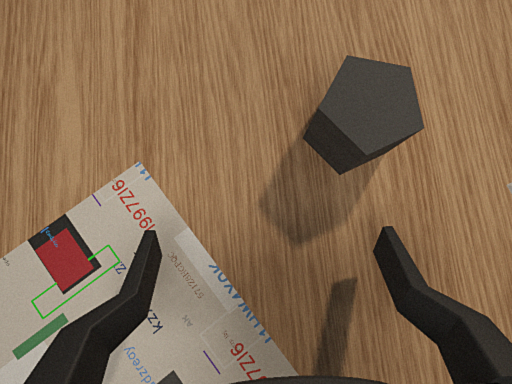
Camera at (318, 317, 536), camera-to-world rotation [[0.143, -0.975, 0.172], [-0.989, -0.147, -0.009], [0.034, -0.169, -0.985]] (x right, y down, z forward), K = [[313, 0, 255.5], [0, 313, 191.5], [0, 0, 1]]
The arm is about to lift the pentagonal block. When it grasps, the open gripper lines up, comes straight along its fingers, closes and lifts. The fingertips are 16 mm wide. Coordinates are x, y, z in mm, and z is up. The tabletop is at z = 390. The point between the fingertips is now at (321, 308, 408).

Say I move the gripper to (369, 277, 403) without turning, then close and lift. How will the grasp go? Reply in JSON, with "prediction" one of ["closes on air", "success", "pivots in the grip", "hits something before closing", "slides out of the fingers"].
{"prediction": "success"}
